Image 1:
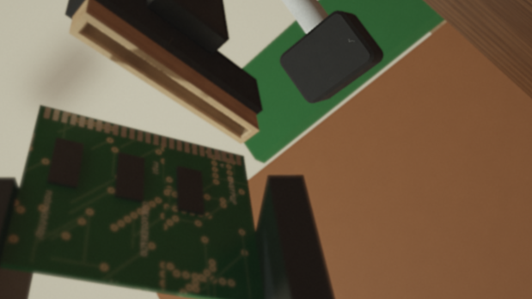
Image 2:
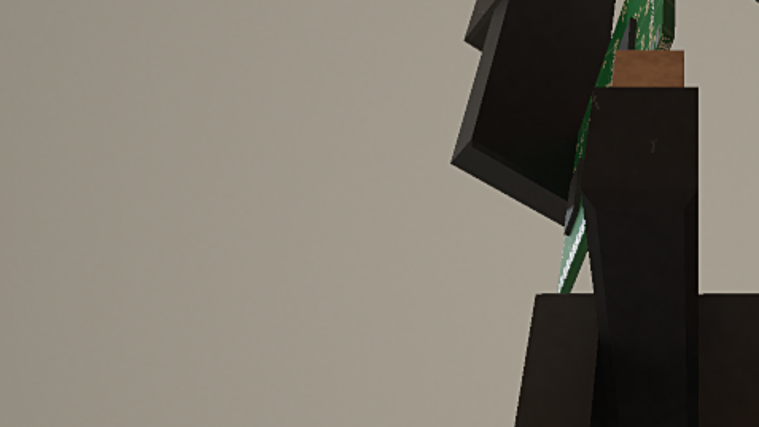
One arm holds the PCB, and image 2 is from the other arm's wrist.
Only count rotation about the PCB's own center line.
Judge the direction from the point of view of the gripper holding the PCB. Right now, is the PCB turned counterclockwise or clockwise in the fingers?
clockwise

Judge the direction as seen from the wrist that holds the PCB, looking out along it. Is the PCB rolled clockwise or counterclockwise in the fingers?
clockwise

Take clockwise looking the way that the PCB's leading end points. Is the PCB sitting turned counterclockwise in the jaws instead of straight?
no

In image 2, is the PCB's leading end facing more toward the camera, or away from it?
toward

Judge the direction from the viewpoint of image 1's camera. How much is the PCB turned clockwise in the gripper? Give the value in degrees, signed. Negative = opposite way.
20
